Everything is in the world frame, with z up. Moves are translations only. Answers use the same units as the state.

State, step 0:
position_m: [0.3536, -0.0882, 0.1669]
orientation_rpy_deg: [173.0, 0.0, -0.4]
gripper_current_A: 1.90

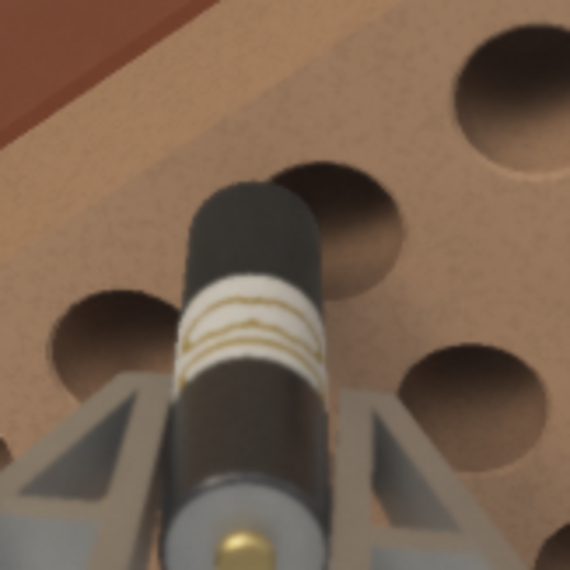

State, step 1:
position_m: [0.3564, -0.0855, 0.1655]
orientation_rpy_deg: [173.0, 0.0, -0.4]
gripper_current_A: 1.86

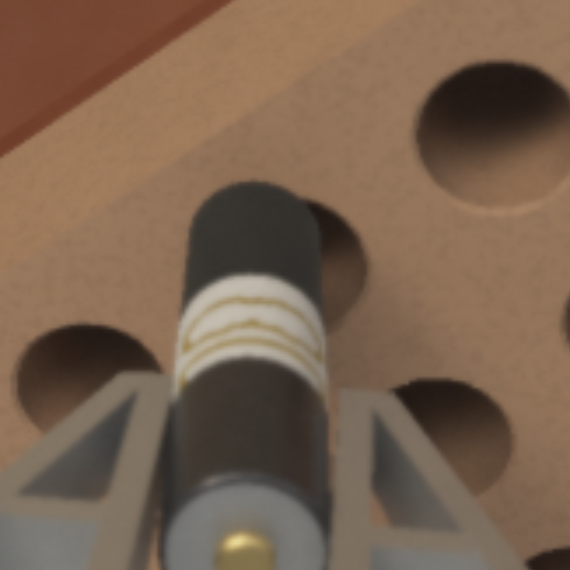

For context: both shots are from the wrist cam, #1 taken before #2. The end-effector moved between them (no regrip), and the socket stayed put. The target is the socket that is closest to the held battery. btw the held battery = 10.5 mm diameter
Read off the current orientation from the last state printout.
[173.0, 0.0, -0.4]

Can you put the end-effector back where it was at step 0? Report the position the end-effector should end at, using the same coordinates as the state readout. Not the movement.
[0.3536, -0.0882, 0.1669]
